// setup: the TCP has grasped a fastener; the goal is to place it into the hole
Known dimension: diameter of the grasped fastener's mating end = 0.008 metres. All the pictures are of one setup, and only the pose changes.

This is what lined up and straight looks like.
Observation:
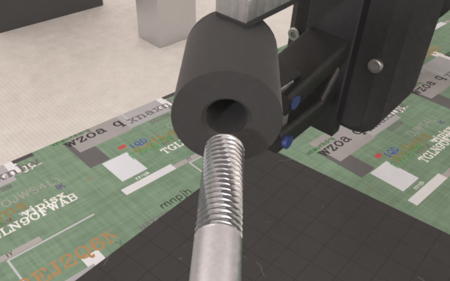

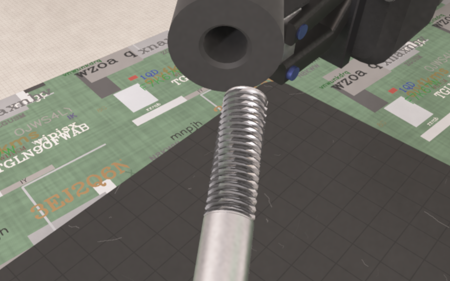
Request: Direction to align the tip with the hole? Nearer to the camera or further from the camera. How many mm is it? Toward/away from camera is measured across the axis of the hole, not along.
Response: 2.6 mm further

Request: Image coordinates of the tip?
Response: [245, 98]

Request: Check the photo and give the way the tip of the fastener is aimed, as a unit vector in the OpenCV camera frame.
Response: [0.14, -0.84, 0.53]

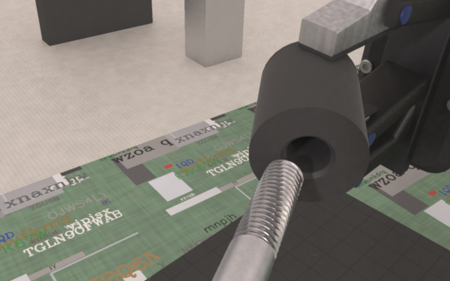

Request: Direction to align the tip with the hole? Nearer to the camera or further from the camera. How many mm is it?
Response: 2.4 mm nearer

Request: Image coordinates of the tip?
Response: [284, 175]

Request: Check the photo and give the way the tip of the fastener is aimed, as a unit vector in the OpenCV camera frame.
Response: [0.33, -0.48, 0.81]

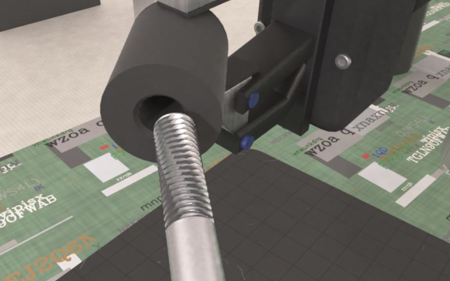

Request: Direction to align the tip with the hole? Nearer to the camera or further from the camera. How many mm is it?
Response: 1.3 mm further

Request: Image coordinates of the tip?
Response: [174, 126]

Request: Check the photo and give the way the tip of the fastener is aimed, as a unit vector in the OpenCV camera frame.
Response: [-0.17, -0.72, 0.67]

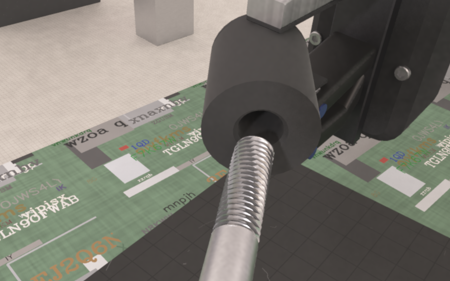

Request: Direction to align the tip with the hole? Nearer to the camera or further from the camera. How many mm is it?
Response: 2.0 mm nearer

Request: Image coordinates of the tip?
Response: [254, 150]

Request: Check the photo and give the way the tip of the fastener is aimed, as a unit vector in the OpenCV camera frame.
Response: [0.19, -0.61, 0.77]

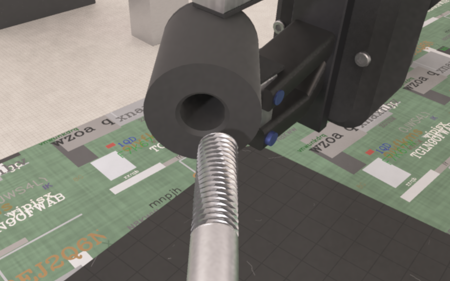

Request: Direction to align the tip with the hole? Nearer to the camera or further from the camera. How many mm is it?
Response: 3.4 mm nearer

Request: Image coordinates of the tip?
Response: [218, 146]

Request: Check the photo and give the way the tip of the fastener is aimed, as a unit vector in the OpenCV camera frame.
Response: [0.02, -0.62, 0.78]

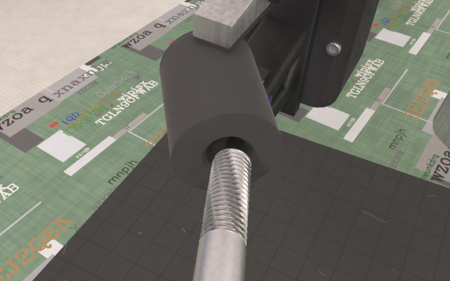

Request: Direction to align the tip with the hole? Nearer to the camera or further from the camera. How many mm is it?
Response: 2.0 mm further

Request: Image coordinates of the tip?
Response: [231, 163]

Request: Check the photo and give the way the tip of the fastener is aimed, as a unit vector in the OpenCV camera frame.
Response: [0.09, -0.54, 0.84]

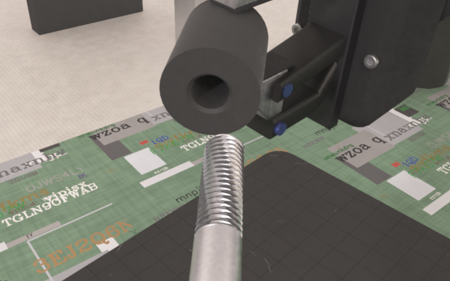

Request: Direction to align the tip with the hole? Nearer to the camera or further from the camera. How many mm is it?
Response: 2.0 mm further

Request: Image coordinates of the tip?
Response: [224, 148]

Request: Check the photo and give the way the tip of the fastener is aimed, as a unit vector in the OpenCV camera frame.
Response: [0.05, -0.61, 0.79]
